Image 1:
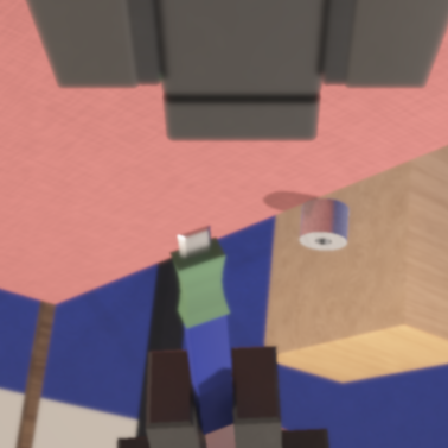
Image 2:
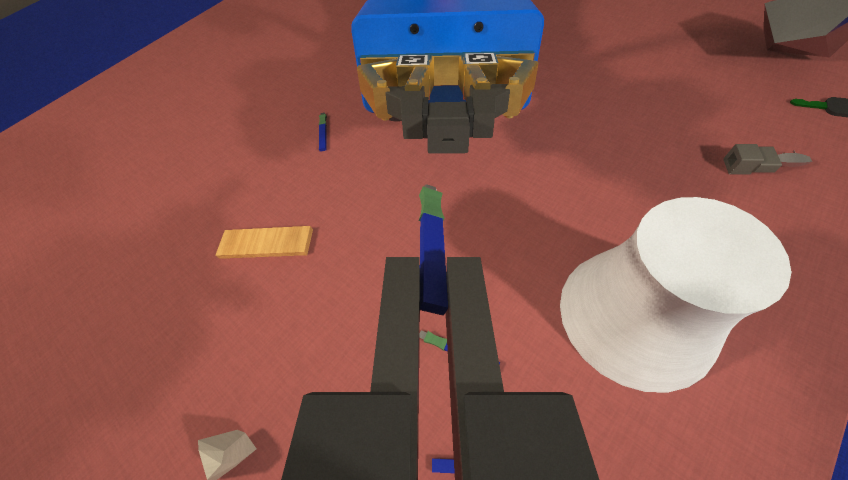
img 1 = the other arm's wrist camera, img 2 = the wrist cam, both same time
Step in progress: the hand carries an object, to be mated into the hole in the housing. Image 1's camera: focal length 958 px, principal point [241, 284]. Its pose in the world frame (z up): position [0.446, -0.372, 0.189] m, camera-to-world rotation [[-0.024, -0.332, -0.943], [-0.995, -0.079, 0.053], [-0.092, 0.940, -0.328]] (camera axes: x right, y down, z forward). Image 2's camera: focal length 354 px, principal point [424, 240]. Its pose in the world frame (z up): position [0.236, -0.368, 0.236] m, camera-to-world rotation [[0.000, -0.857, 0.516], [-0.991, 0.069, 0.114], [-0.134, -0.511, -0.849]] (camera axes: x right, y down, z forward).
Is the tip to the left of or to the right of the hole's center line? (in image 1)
left

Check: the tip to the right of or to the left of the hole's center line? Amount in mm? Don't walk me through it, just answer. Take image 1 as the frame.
6.6 mm left

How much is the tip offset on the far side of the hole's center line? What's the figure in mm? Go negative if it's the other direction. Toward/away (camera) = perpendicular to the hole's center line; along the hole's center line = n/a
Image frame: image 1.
2.8

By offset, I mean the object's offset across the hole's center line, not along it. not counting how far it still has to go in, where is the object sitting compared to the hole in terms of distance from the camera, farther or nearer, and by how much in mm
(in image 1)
farther, 2.8 mm

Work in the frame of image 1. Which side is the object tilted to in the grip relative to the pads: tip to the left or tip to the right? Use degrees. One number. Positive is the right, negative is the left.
0

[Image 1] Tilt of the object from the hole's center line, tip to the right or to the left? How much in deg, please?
2° left

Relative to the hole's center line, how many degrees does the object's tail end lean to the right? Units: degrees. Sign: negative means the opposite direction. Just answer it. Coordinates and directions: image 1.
2

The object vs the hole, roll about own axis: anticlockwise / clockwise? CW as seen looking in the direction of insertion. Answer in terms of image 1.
clockwise

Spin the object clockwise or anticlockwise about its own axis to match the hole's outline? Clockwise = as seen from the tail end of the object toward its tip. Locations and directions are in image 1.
anticlockwise

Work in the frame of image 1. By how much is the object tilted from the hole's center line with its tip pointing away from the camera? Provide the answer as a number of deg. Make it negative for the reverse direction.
4
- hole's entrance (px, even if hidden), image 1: [241, 100]
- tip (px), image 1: [195, 232]
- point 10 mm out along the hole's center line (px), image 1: [241, 157]
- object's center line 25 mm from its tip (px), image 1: [206, 331]
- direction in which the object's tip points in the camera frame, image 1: [-0.04, -0.61, -0.79]
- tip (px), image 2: [430, 186]
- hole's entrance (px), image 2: [448, 140]
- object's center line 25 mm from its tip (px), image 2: [431, 230]
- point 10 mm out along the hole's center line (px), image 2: [448, 152]
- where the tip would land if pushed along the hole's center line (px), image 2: [432, 145]
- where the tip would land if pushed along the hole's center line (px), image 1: [185, 85]
